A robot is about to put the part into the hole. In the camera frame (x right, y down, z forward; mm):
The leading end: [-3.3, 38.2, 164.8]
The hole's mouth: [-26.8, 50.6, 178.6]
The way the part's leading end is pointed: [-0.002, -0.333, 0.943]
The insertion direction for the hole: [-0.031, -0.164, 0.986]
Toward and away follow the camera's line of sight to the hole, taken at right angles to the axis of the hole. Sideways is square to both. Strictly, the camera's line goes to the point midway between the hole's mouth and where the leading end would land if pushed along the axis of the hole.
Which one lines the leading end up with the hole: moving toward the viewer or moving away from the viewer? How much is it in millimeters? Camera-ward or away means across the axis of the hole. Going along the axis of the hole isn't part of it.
18 mm away
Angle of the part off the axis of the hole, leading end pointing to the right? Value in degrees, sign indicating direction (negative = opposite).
0
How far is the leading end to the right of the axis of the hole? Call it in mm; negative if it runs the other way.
21
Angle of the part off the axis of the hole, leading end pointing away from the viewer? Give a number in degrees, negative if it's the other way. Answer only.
-10
